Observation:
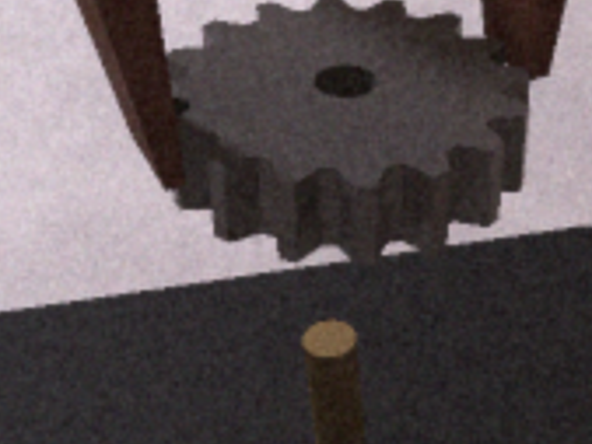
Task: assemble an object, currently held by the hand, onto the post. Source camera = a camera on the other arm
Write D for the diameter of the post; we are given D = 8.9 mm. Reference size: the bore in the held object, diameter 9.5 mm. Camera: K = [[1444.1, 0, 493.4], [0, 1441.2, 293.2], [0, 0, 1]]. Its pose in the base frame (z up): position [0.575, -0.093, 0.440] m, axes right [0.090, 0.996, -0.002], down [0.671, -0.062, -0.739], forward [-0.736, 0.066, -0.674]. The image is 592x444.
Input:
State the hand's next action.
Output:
Swing the object's top 4° to the left and 3° toward the viewer, pivoting on its lower end. Move the object 6 mm to the left and 3 mm toward the viewer. Then push it straight on.

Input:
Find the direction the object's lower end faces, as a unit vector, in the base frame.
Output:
[0.06, -0.06, -1.00]

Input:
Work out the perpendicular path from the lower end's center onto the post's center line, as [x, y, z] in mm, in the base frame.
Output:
[3.3, -5.4, 0.0]

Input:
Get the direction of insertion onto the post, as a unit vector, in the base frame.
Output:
[0.00, 0.00, -1.00]

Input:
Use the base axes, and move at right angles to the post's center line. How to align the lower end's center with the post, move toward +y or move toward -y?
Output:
-y

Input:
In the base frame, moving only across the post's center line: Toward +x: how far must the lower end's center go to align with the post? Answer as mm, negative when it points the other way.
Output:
3
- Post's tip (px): [329, 338]
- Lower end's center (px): [346, 156]
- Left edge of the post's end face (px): [302, 341]
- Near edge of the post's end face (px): [330, 357]
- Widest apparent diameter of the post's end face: 53 px
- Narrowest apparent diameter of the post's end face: 36 px
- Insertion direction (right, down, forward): [0.00, 0.74, 0.67]
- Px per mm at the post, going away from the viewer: 4.1
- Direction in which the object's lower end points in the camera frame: [-0.05, 0.78, 0.62]
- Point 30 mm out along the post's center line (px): [314, 199]
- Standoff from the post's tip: 35 mm
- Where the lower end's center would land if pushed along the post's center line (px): [361, 323]
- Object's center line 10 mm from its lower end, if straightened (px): [341, 103]
